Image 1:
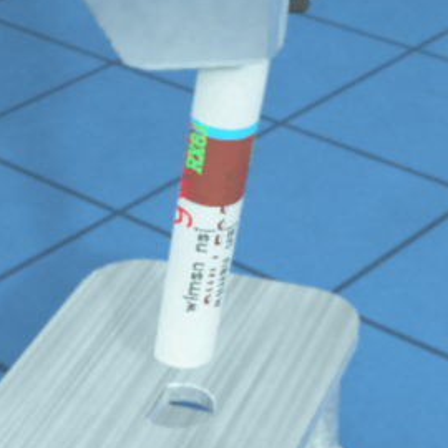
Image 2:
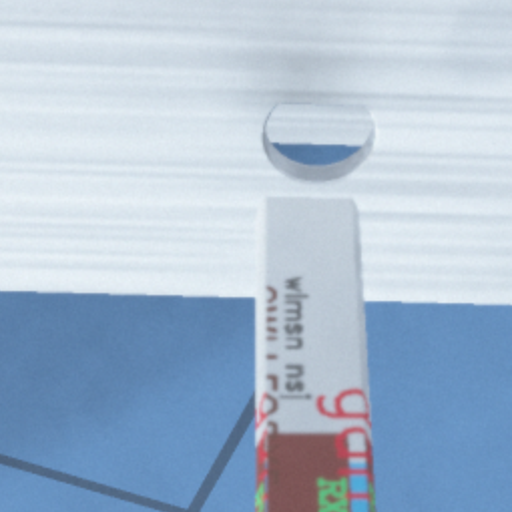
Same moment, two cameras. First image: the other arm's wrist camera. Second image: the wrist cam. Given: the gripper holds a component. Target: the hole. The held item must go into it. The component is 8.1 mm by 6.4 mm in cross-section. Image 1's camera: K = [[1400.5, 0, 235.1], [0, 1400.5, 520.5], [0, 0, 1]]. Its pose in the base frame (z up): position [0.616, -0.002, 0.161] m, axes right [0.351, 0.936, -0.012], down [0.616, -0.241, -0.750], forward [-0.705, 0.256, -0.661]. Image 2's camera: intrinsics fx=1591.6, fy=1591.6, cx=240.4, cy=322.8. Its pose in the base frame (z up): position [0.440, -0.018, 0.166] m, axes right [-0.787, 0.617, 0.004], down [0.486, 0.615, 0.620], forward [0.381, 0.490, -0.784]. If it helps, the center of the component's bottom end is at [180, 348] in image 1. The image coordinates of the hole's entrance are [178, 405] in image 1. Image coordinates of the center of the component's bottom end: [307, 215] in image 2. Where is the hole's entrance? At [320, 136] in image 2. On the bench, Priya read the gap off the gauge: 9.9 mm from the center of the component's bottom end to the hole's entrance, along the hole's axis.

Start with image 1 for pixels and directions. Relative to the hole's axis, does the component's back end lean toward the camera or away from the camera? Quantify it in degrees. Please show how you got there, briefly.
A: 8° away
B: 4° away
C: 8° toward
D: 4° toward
If it were straight, the component would be seen about 56° from end-on
It's seen about 52° from end-on
Its back end leans 56 - 52 = 4° toward the camera, so its tip points away from the camera
=> D
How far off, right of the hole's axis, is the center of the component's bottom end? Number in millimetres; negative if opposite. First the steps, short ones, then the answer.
Tip at [180, 348], hole at [178, 405]
Gap along the axis ≈ 9.9 mm
Pushed straight in, it lands at [183, 413]
Its miss has a component of 4.6 px right
Scale that way ≈ 7.83 px/mm
Offset = 4.6 / 7.83 = 0.6 mm
=> +0.6
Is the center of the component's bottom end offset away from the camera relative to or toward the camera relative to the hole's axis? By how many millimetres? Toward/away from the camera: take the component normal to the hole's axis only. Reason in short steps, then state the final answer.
Image 1: tip at [180, 348], hole at [178, 405]
Image 2: tip at [307, 215], hole at [320, 136]
Let g be the gap along the axis, d the offset away from image 1's camera, and s the offset to the right in image 1
s ≈ 0.6 mm
In image 1 it looks 7.0 mm out along the axis: 0.8 g + 0.6 d = 7.0
In image 2 it looks -1.5 mm across the axis (right is positive): 0.97 d + 0.26 s = -1.5
Solving: g = 10.0 mm, d = -1.7 mm
=> toward, 1.7 mm
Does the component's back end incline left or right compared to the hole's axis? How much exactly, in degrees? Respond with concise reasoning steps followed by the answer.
Tip at [180, 348]
30 mm back along its center line: [217, 130]
If it were straight, that would be at [169, 118]
The difference has a component of 47.1 px right
At about 9.25 px/mm, that's 47.1 / 9.25 = 5.1 mm
Its back end leans asin(5.1 / 30) = 10° that way, so its tip points left
=> right, 10°
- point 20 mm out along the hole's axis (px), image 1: [171, 269]
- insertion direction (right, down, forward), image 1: [0.01, 0.75, 0.66]
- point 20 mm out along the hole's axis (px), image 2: [331, 280]
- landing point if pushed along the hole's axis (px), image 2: [303, 148]
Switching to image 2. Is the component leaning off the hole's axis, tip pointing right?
yes
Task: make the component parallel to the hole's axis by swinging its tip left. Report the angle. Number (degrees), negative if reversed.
+2
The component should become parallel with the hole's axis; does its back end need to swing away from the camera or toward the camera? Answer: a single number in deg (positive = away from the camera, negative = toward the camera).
-11
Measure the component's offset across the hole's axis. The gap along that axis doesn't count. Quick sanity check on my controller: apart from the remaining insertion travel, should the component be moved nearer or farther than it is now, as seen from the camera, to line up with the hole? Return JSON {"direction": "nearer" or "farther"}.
{"direction": "nearer"}
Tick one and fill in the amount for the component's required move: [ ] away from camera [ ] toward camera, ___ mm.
Toward camera, 1.0 mm
